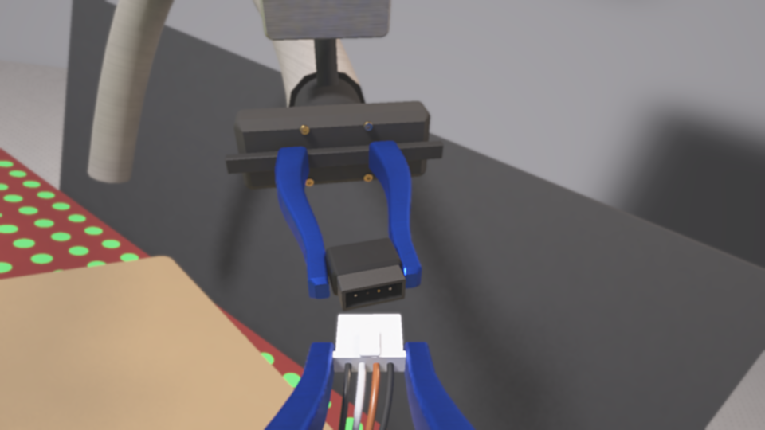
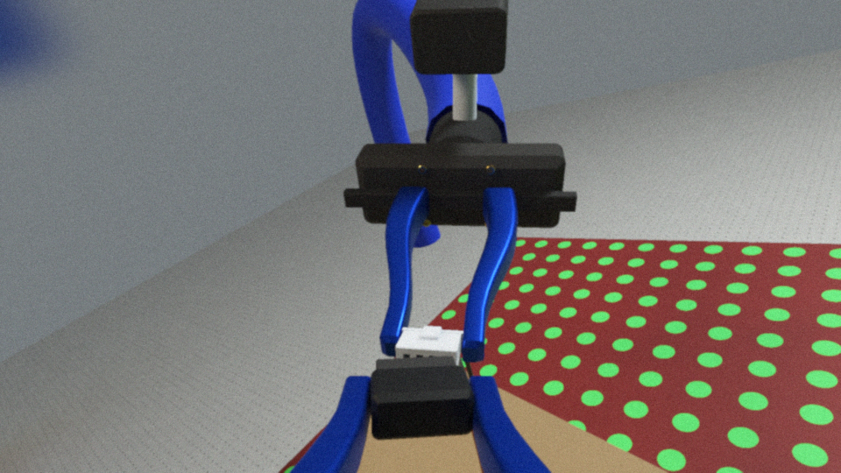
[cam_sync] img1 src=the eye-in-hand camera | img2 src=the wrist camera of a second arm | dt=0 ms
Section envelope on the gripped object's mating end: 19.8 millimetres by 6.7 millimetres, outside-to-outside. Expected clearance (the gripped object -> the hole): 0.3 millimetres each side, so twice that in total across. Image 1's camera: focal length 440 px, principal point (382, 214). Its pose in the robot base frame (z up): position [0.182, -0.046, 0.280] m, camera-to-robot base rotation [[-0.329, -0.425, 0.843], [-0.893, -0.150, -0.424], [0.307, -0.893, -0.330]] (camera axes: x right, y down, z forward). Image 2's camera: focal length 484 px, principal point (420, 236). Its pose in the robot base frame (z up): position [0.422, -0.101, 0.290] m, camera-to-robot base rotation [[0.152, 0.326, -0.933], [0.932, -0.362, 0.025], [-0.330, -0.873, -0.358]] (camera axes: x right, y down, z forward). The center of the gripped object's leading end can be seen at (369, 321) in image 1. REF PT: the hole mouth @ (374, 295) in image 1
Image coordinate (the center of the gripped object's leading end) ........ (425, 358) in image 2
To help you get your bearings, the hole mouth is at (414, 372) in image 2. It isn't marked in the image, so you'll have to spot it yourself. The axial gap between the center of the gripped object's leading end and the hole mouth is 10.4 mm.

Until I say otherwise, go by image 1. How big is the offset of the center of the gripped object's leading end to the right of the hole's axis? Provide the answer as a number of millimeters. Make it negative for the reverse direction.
-4.5
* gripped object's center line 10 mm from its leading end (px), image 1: (369, 346)
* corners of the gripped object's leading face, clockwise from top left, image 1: (339, 314), (400, 314), (399, 327), (339, 327)
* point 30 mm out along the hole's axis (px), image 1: (401, 365)
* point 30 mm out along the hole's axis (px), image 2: (407, 333)
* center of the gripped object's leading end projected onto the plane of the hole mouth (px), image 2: (429, 374)
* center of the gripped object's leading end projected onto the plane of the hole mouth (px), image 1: (361, 298)
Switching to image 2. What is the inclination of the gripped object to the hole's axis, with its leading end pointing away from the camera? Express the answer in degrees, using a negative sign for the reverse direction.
-4.3
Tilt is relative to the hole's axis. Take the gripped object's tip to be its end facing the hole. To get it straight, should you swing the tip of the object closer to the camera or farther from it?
farther
